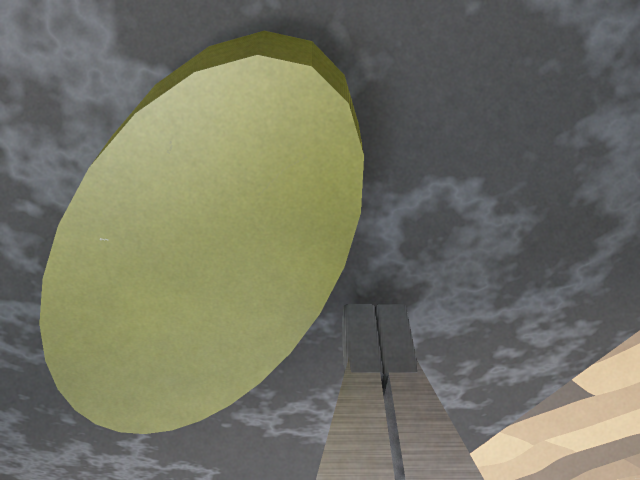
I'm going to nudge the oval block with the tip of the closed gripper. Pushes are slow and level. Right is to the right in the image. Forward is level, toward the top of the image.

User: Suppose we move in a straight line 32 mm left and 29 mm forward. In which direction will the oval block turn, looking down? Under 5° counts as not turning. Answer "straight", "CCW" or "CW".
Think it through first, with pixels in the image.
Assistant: The push goes from (372, 317) to (253, 243).
In the image, it goes mostly left.
The center of mass is at (184, 300).
The push's line passes above the center of mass.
Pushing left, above the center of mass, turns it counterclockwise.
Answer: CCW

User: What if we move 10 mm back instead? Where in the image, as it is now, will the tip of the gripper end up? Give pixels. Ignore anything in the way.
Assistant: (370, 337)

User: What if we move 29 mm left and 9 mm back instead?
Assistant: (276, 337)
